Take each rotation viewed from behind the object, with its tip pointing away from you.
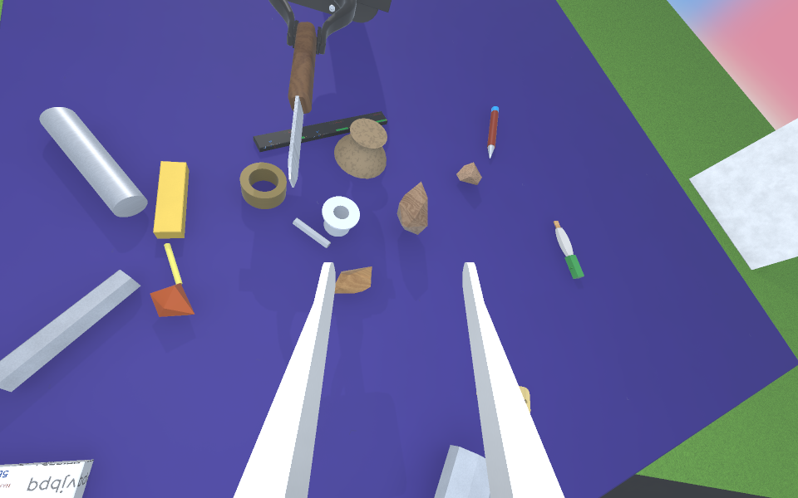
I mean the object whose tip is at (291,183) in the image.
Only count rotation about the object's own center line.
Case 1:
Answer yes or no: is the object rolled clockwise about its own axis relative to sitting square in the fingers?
yes
